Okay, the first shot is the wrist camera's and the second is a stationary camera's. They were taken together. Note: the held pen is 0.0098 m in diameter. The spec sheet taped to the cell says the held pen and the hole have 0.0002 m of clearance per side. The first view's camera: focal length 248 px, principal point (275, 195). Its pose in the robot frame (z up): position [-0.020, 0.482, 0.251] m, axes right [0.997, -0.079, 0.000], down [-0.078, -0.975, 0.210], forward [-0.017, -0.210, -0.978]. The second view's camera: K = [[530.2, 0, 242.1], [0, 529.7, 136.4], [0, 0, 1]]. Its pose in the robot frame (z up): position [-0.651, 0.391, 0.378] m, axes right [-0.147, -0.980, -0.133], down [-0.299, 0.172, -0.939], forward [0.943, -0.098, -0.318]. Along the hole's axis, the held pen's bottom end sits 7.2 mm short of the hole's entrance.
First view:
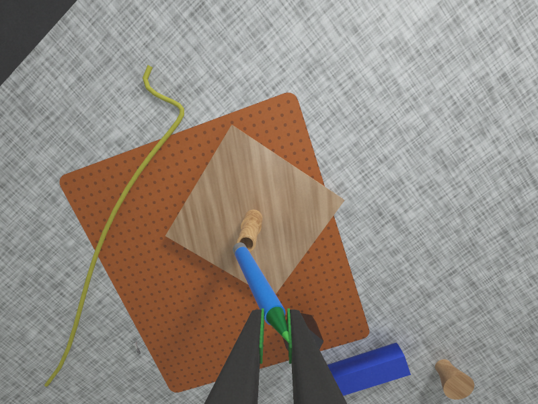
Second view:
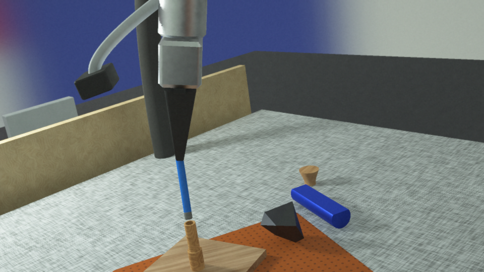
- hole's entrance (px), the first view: (246, 244)
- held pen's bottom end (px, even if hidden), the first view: (239, 248)
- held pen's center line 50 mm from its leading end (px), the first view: (258, 283)
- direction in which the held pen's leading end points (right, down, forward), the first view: [-0.34, -0.19, 0.92]
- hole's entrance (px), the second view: (189, 222)
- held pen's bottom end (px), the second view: (188, 219)
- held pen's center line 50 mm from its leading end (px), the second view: (182, 179)
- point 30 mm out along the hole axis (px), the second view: (185, 201)
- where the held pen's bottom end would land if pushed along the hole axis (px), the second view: (189, 224)
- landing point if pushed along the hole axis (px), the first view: (240, 244)
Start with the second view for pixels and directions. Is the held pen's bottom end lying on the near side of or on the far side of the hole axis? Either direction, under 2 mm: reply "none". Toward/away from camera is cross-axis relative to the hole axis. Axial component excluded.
near side
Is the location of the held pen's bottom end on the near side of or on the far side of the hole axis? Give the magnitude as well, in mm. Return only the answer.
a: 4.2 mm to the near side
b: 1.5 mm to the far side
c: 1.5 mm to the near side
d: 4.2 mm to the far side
a
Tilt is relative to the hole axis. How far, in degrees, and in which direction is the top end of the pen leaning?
2° to the right
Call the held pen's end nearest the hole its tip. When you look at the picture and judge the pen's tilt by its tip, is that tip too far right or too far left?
The tip is too far left.
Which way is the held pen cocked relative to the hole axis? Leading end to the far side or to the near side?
near side
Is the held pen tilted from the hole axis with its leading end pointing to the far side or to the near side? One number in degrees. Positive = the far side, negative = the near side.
-20
